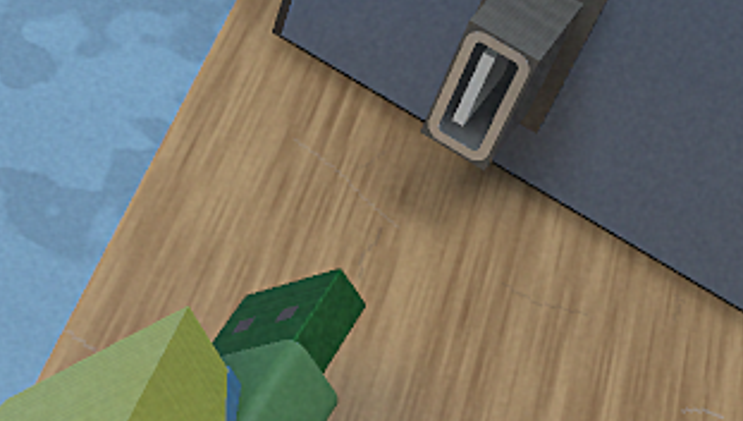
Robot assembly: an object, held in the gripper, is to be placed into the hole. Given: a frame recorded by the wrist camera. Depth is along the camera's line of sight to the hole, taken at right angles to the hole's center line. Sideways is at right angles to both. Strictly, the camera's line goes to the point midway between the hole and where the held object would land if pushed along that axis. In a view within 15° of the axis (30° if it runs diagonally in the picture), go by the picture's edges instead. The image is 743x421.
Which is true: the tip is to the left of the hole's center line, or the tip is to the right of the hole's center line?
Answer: left

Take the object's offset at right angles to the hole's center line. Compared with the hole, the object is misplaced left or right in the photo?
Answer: Left

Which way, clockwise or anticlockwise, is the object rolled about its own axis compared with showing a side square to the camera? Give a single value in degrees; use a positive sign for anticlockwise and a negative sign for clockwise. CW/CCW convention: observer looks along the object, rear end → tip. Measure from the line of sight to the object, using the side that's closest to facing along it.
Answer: -30

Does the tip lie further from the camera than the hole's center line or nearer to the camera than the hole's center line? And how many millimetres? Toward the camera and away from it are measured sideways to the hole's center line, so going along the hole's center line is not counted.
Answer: 1 mm further

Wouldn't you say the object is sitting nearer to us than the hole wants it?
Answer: No

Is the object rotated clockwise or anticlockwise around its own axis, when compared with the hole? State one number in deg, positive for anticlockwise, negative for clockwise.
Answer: -38

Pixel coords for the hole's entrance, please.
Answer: (477, 98)

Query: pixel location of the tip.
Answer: (305, 299)

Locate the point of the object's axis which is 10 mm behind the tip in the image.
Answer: (257, 370)

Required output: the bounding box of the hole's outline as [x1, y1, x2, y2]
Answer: [436, 39, 520, 153]

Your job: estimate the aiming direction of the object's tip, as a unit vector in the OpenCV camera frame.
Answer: [0.40, -0.66, 0.63]

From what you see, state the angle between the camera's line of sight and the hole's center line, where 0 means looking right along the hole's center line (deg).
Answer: 38

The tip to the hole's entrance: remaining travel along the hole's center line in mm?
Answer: 38 mm

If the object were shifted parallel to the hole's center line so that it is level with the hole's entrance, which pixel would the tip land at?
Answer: (468, 97)
